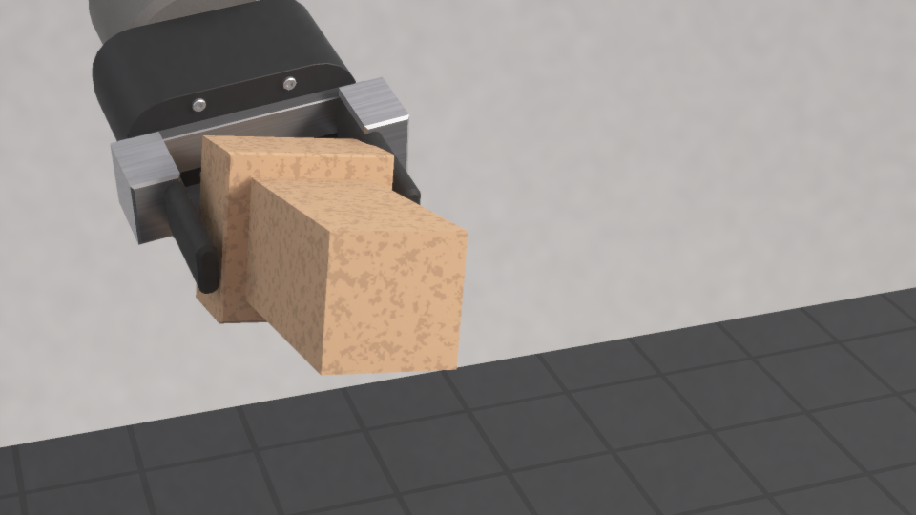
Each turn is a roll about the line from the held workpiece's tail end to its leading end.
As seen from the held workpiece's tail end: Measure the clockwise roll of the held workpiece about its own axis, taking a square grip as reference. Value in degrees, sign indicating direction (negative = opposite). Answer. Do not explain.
-15
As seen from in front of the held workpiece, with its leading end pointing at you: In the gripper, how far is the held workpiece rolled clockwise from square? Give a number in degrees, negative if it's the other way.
15
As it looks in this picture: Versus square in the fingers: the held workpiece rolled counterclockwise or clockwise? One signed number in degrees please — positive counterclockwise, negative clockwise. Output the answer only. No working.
-15
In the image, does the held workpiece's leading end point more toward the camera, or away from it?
Toward
